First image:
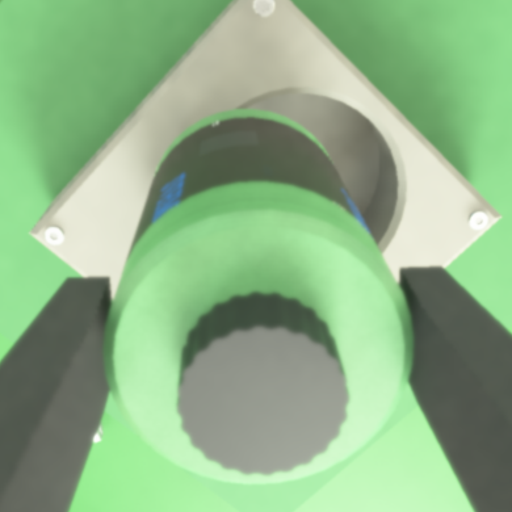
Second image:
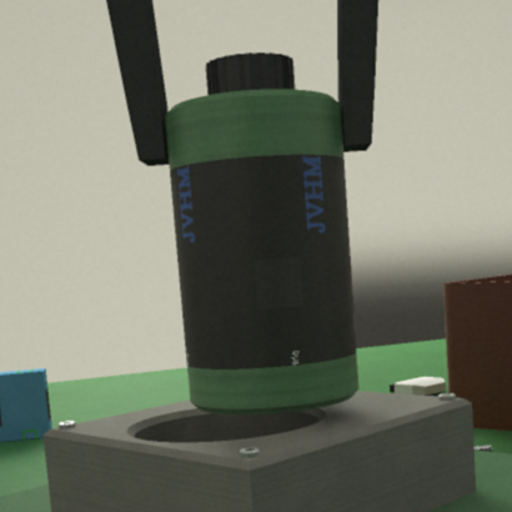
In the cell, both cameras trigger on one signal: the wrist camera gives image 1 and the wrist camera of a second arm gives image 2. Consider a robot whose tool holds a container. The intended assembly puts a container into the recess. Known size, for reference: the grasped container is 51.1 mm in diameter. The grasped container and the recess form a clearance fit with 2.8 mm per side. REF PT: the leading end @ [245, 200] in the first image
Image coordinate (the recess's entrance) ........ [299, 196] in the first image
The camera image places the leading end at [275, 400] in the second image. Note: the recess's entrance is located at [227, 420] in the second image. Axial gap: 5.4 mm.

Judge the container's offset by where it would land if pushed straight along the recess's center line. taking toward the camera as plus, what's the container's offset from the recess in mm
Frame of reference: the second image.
+1.6 mm
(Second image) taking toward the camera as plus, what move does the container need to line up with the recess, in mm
-1.6 mm
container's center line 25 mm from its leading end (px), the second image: [268, 318]
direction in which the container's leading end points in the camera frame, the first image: [-0.03, -0.35, 0.94]
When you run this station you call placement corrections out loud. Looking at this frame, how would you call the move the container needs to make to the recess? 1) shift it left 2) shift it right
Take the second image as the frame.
1
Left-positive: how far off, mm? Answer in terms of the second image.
-15.0 mm
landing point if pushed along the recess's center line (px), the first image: [245, 195]
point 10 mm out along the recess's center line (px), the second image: [224, 388]
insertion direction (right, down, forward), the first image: [-0.03, -0.35, 0.94]
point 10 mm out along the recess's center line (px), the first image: [302, 207]
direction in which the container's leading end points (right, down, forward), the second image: [0.07, 0.99, 0.12]
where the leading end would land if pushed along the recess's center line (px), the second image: [276, 417]
